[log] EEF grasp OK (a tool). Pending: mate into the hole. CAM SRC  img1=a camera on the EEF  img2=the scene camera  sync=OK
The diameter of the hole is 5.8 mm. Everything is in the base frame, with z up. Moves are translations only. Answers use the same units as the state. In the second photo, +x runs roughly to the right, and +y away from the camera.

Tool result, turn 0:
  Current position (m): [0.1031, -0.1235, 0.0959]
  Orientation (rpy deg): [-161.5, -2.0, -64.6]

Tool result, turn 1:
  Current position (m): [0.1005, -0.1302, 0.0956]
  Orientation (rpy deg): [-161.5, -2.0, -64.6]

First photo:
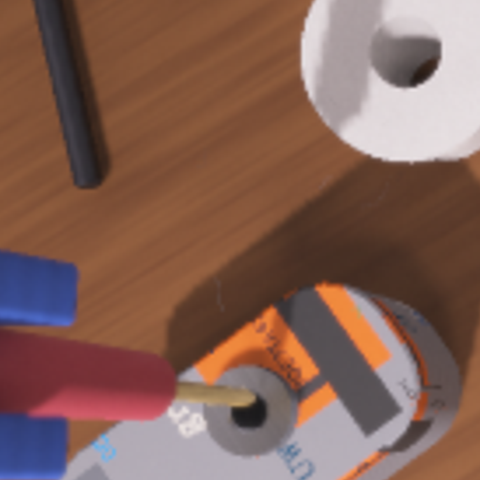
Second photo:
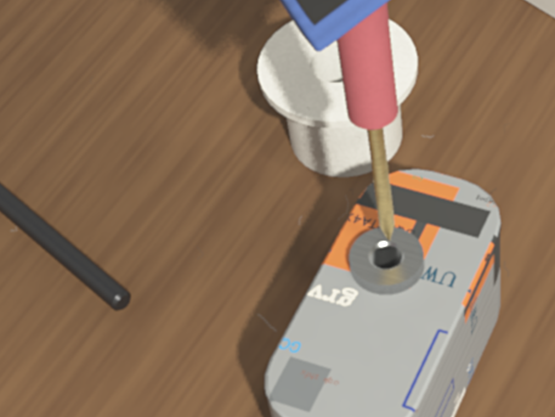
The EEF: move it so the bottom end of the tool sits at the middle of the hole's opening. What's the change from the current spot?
[-0.0008, -0.0026, -0.0015]
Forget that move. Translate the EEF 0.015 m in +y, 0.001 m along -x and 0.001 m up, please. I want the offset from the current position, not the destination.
[-0.0010, 0.0150, 0.0010]
